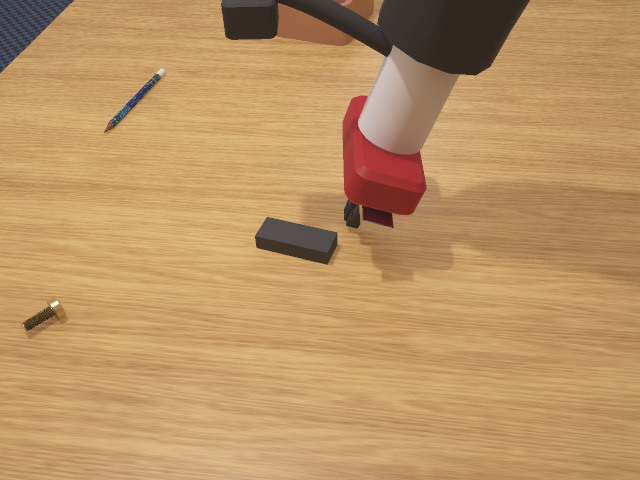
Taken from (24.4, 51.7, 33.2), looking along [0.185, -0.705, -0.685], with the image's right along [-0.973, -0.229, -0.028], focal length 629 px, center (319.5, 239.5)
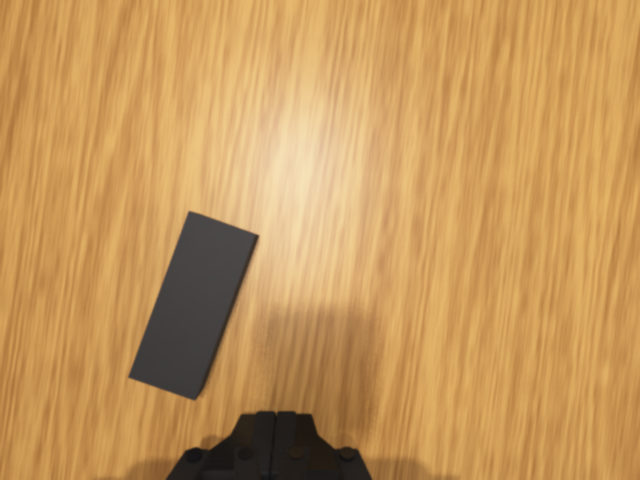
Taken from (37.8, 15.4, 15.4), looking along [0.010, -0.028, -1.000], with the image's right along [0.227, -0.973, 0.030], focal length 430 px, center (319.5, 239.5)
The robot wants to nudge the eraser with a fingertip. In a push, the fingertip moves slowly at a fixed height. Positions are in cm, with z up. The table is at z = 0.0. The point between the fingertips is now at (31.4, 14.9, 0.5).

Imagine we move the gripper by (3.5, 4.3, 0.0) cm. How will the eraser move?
It slides, and turns clockwise by about 60° (seen from above).
